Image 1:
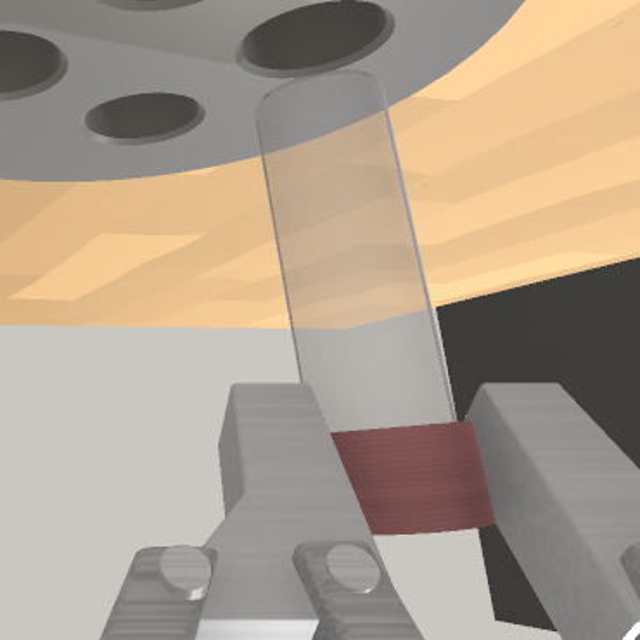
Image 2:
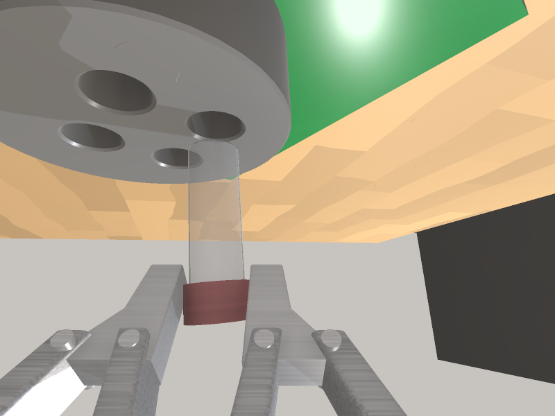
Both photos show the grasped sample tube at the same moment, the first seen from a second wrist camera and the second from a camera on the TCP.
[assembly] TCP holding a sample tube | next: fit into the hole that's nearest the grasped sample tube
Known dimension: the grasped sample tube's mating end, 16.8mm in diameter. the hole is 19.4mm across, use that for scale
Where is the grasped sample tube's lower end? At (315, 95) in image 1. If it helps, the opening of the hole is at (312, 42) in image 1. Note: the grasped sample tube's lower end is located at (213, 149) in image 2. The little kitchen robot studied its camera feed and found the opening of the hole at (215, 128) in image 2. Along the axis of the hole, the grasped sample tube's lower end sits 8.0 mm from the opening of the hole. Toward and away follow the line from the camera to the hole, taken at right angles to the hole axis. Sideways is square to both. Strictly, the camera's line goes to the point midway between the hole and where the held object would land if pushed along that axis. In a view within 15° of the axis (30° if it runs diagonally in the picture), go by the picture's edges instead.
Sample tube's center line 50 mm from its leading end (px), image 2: (217, 300)
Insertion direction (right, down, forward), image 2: [-0.05, -0.96, 0.27]
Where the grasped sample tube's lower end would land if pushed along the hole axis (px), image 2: (213, 128)
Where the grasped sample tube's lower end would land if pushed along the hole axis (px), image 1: (307, 44)
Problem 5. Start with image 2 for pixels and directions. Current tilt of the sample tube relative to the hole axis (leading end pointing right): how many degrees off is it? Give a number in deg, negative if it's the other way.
-2
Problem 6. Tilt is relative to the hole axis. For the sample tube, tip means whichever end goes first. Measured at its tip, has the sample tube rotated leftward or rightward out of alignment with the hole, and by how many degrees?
Leftward, 2°
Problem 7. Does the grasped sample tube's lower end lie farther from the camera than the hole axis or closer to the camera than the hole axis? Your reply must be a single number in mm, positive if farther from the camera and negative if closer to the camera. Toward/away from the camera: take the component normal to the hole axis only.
0.4
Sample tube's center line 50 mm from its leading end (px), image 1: (389, 471)
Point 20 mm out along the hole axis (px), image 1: (334, 176)
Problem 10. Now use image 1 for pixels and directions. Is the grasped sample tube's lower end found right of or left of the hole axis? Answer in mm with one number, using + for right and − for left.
-0.7
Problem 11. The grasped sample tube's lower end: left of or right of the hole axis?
Left
